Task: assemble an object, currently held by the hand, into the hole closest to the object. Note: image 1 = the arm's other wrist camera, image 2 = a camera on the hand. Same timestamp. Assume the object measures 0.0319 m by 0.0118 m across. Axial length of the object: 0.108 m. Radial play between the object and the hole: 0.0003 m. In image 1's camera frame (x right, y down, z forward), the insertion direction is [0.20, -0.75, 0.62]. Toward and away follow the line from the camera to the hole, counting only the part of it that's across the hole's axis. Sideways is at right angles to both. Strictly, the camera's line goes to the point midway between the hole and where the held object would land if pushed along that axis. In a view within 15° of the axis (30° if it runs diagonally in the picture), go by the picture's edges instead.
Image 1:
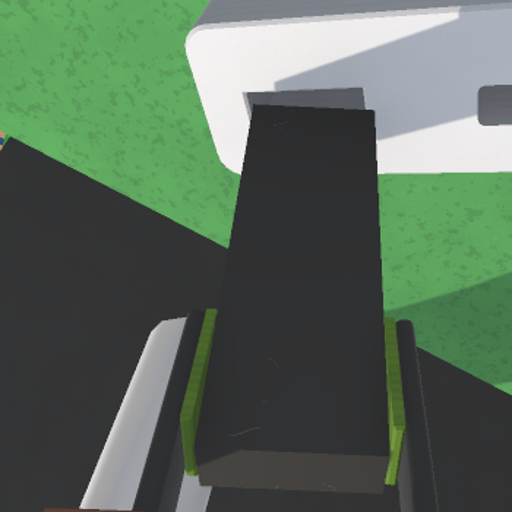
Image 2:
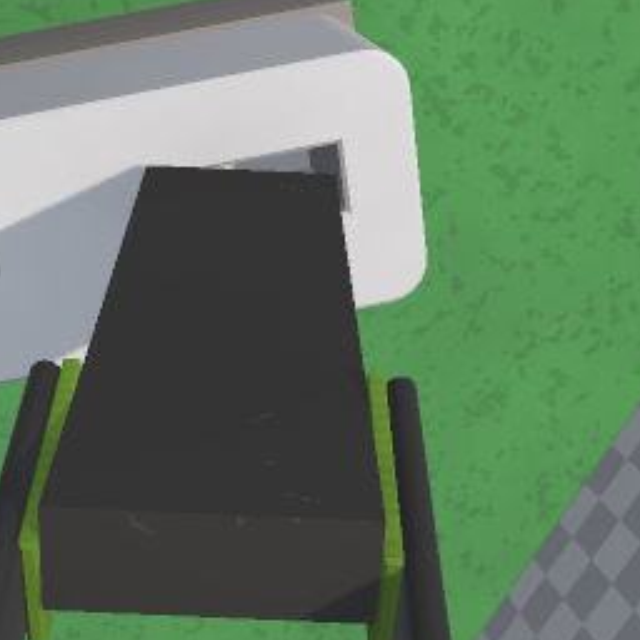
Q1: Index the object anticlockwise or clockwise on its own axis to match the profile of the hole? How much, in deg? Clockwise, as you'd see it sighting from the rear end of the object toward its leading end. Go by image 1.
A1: 11.4° anticlockwise

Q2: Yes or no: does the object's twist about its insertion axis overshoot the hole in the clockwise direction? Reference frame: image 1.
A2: Yes

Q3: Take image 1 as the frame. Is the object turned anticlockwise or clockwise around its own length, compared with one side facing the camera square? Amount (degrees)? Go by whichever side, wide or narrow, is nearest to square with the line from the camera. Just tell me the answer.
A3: 1.5° anticlockwise

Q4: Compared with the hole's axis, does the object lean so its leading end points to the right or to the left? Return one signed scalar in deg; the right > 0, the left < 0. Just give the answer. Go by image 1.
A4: -8.7

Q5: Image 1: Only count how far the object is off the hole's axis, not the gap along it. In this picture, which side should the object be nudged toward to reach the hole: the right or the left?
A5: It should be nudged toward the left.

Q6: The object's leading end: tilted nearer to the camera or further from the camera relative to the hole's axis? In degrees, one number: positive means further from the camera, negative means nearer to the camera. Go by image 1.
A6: +5.5
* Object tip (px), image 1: (313, 127)
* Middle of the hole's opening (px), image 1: (306, 112)
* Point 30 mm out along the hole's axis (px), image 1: (280, 179)
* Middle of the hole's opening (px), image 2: (252, 196)
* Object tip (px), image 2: (239, 203)
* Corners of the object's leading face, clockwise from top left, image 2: (146, 164), (335, 174), (330, 240), (146, 231)
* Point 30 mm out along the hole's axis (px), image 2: (283, 249)
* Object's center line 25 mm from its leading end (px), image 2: (235, 255)
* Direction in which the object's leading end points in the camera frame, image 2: [0.01, -0.48, 0.88]
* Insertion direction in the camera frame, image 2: [-0.16, -0.43, 0.89]
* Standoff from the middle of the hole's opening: 5.7 mm
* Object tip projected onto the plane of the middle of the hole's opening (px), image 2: (235, 194)
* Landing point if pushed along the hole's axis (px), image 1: (317, 115)

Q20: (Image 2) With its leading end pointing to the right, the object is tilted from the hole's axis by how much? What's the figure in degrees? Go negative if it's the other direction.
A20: +9.9

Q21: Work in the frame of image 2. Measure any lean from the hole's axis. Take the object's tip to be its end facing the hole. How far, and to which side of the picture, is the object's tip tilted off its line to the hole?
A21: 9.9° to the right
